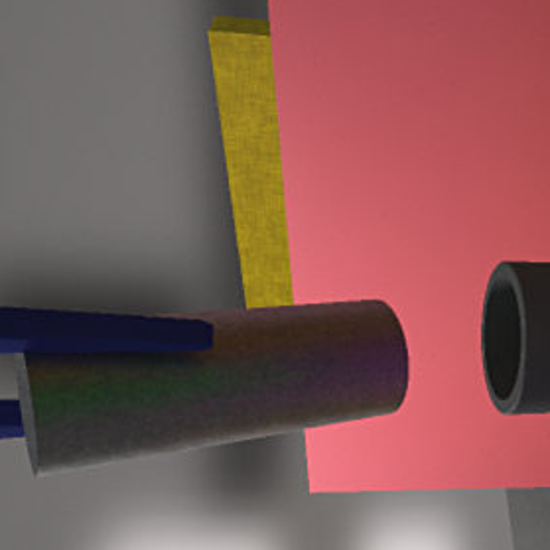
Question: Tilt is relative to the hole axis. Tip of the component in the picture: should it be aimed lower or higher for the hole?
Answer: lower

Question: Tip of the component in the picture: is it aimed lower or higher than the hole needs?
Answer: higher

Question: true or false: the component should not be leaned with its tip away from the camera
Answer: true

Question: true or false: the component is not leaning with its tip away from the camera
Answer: false

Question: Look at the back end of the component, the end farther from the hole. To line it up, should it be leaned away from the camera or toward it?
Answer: Away

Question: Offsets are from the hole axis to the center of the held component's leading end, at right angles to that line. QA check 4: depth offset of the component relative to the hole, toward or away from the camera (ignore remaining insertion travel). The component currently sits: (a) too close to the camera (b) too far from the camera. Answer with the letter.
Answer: b

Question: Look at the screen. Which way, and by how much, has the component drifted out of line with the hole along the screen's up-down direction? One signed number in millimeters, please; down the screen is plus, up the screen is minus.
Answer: +3.6 mm

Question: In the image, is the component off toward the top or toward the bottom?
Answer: Bottom

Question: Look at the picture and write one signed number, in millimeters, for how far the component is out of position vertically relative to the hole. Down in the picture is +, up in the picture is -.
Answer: +3.6 mm
